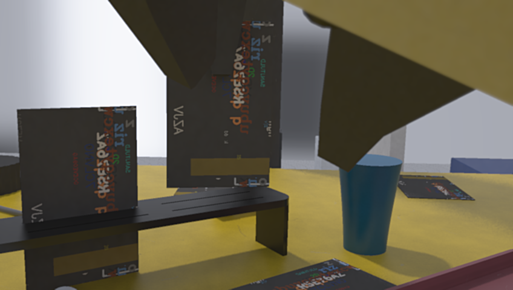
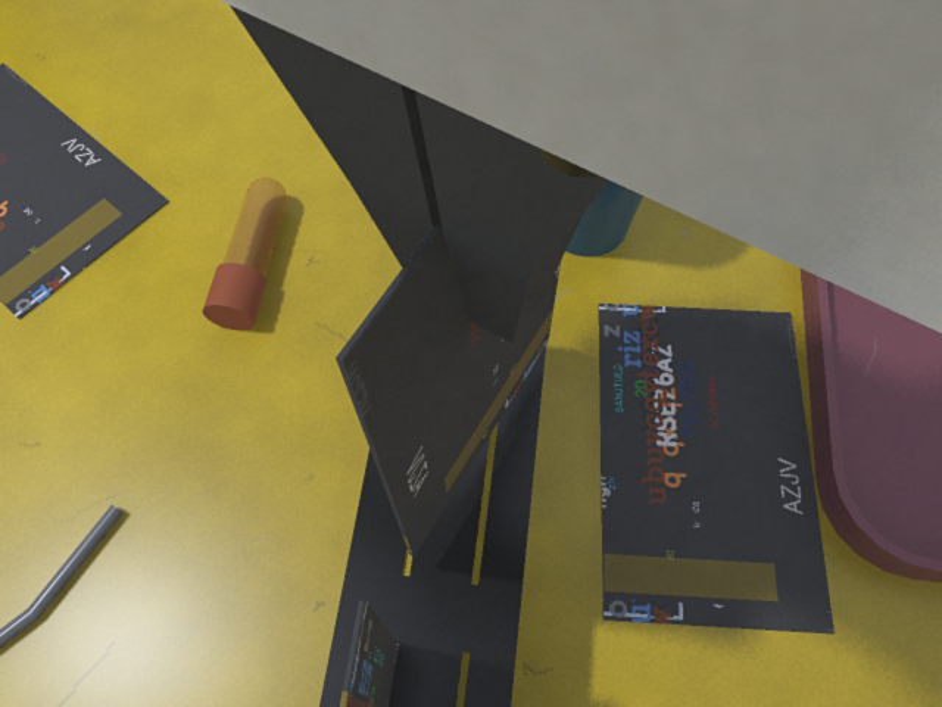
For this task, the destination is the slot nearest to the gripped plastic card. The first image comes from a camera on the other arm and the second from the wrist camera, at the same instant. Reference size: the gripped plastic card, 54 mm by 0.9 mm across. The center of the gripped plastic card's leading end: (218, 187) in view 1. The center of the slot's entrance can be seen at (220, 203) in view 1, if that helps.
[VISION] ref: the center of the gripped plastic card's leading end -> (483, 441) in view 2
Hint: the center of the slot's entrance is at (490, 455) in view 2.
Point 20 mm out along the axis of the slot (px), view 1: (220, 166)
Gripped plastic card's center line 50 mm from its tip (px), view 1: (219, 91)
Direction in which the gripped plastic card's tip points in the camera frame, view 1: [-0.02, 0.99, 0.15]
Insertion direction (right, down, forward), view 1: [-0.02, 0.99, 0.17]
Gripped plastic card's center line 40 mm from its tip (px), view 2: (483, 355)
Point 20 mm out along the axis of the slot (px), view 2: (493, 421)
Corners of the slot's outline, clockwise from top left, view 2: (501, 345), (507, 346), (478, 580), (471, 579)
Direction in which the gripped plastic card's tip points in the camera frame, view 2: [0.01, 0.45, 0.89]
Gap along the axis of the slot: 8.5 mm
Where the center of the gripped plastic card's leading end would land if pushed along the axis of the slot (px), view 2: (483, 455)
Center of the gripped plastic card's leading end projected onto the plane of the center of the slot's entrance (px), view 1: (218, 202)
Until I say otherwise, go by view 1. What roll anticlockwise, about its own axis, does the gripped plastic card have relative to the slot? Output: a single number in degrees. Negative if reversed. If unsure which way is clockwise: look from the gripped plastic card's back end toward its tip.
-24
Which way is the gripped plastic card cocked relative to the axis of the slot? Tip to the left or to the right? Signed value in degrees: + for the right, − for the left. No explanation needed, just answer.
0
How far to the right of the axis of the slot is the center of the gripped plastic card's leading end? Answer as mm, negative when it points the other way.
-1.0
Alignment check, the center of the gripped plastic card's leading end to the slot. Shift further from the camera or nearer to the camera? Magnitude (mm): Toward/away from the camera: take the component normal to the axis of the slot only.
Nearer, 1.3 mm
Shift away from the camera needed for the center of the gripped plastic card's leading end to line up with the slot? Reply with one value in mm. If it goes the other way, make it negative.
-1.3
